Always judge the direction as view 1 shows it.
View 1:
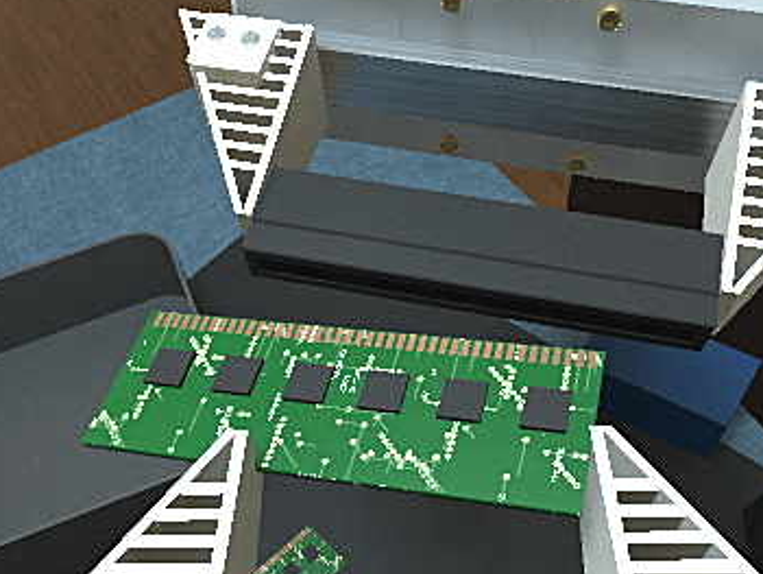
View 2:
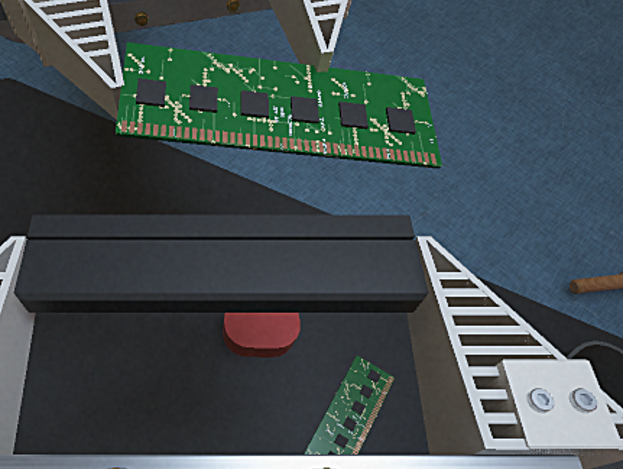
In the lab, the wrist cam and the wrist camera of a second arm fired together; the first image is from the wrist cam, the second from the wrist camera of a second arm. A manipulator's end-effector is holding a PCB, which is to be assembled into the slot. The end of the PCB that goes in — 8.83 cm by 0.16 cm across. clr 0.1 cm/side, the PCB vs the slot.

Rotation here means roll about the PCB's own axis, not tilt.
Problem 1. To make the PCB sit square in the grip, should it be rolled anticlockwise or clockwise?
Clockwise
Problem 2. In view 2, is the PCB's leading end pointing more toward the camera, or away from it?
Toward
